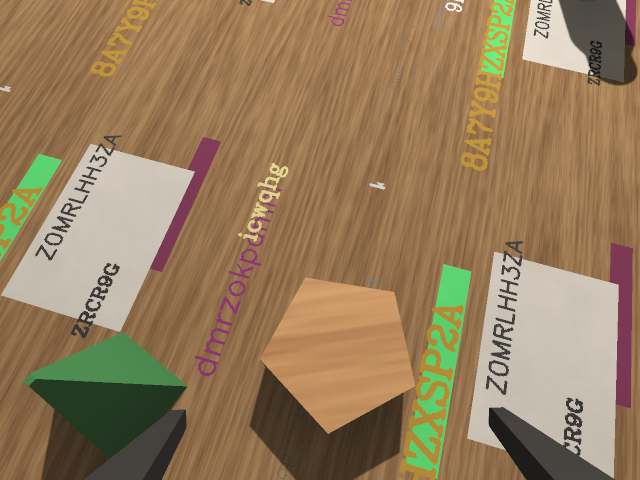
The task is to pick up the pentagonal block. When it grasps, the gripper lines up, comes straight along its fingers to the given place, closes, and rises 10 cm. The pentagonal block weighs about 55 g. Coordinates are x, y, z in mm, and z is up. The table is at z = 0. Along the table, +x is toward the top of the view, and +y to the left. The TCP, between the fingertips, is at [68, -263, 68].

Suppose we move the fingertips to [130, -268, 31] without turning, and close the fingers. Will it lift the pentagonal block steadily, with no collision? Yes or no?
No

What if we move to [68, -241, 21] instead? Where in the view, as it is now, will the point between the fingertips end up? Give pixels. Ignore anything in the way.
[282, 419]

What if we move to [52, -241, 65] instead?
[274, 468]

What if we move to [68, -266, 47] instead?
[342, 418]

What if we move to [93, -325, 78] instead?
[510, 340]

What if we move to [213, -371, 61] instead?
[549, 104]

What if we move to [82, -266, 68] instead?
[345, 374]

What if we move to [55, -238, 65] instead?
[267, 458]
